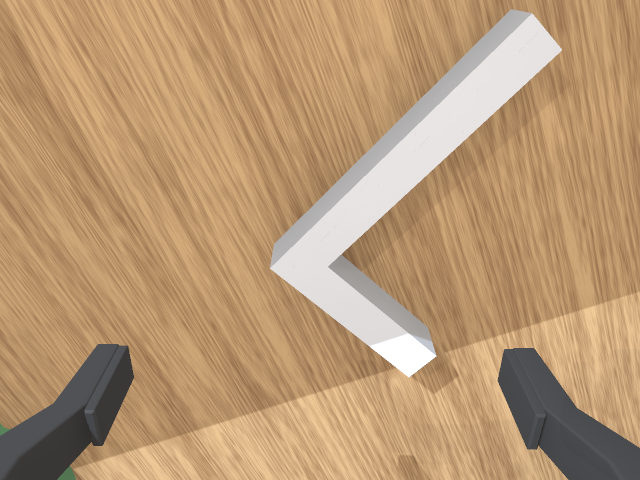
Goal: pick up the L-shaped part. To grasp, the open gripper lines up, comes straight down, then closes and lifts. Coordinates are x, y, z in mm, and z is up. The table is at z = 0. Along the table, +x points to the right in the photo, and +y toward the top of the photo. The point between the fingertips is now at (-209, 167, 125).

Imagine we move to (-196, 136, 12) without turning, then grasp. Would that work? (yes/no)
yes
